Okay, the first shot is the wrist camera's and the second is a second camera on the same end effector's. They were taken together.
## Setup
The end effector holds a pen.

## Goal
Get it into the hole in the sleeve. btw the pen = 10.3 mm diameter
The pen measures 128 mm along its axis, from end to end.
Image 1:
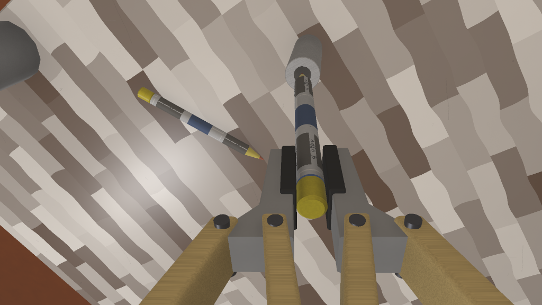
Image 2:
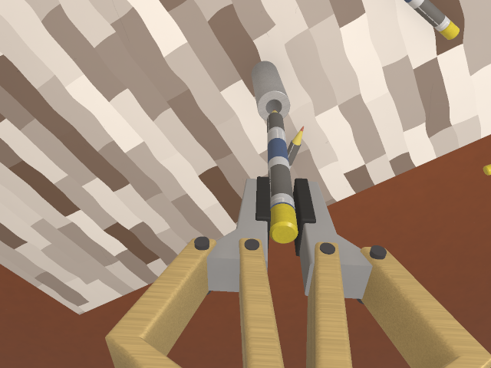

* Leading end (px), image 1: (302, 73)
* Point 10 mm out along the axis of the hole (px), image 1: (301, 79)
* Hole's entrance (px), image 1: (302, 74)
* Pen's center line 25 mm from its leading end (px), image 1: (303, 89)
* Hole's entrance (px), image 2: (273, 107)
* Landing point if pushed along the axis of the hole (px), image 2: (273, 108)
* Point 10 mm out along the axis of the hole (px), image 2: (275, 113)
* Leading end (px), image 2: (274, 110)
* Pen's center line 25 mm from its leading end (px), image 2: (275, 124)
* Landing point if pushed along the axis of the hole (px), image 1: (302, 72)
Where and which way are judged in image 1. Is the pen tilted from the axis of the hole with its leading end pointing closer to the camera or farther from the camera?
Closer
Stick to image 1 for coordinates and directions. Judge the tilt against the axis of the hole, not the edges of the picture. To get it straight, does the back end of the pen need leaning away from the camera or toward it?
Toward the camera
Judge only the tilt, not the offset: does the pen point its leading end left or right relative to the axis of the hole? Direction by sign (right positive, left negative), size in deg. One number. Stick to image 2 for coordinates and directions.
4
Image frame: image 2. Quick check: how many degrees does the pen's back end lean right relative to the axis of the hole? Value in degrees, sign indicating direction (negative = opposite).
-4
